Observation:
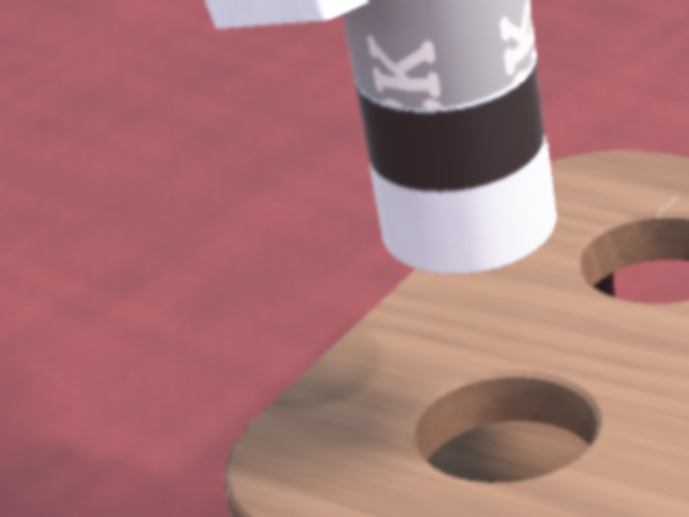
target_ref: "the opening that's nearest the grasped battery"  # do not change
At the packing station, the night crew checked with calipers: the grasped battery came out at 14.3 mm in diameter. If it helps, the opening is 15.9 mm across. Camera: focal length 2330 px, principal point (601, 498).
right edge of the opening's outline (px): (596, 415)
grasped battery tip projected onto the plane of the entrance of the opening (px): (488, 414)
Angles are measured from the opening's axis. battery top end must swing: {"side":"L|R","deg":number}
{"side":"R","deg":2.5}
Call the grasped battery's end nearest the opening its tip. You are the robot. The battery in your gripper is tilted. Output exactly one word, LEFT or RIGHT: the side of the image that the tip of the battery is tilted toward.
RIGHT
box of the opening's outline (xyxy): [414, 372, 596, 479]
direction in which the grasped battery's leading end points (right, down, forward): [0.09, 0.77, 0.63]
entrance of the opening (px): (505, 424)
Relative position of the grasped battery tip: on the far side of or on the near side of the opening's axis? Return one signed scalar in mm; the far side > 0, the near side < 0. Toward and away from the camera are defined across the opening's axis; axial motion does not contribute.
1.7
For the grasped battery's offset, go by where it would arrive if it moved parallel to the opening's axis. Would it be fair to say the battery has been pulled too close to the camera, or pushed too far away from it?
pushed
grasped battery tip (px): (469, 228)
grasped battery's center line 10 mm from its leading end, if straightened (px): (458, 120)
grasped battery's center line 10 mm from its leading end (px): (453, 122)
